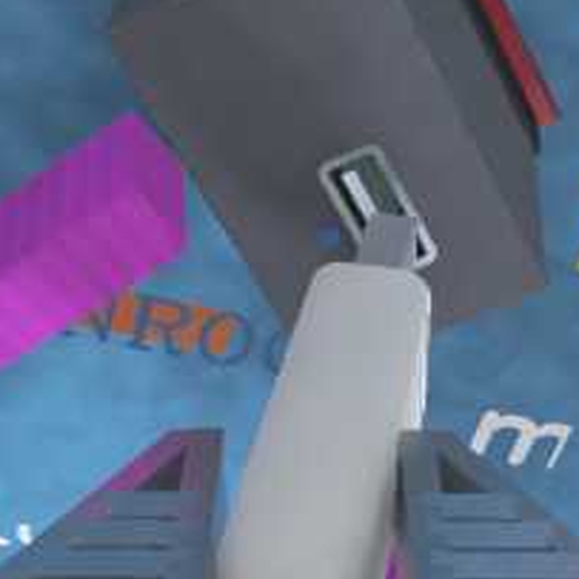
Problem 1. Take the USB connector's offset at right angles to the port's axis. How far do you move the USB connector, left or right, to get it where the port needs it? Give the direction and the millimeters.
1.6 mm left
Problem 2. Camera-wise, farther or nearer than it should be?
Farther
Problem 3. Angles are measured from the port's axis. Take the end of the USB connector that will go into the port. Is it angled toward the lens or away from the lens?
Toward the lens
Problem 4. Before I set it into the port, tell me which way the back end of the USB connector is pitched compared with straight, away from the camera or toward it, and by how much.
Away from the camera by 3°
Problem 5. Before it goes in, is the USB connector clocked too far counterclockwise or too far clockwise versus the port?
clockwise
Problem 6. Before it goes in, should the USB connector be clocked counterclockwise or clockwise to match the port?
counterclockwise
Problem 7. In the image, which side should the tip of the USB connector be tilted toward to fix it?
Left
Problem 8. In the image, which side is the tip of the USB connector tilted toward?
Right
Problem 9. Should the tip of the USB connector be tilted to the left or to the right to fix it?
The tip should be tilted to the left.
